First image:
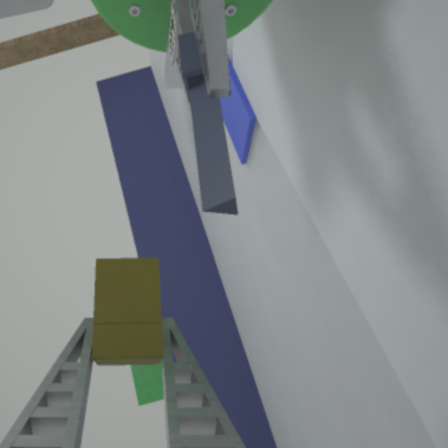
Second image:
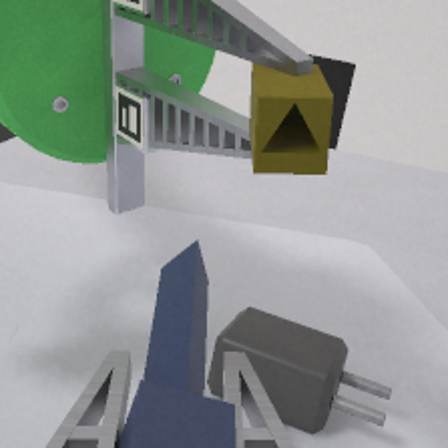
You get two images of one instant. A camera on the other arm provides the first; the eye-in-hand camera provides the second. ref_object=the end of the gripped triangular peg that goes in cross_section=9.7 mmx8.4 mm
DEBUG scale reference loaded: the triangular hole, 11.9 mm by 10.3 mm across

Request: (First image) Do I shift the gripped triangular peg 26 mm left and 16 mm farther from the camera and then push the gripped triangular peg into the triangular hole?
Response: No. Twist the gripped triangular peg 17° counterclockwise, as seen from its rear end. Then make that move, and guide it straight in.
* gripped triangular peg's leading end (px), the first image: (225, 208)
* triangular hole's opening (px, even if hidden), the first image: (127, 266)
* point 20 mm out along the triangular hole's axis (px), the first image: (127, 202)
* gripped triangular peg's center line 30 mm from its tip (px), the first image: (211, 113)
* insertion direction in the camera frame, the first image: [0.02, 0.87, -0.50]
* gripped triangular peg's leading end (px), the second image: (189, 262)
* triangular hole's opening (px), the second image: (292, 136)
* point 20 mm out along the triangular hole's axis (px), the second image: (304, 181)
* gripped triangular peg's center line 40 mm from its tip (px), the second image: (174, 421)
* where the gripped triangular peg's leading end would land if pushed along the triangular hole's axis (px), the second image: (191, 242)
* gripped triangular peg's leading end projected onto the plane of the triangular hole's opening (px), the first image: (229, 237)
